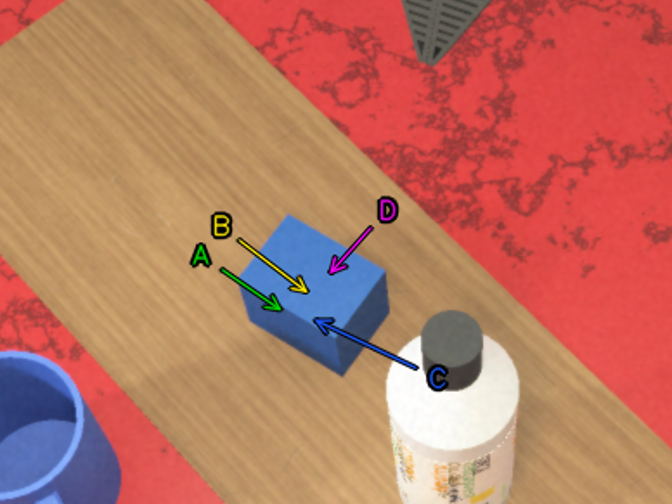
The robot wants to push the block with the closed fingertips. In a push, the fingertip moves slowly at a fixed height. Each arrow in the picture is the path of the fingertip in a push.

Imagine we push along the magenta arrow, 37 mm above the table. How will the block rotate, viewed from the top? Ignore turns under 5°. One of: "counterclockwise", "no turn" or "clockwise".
no turn
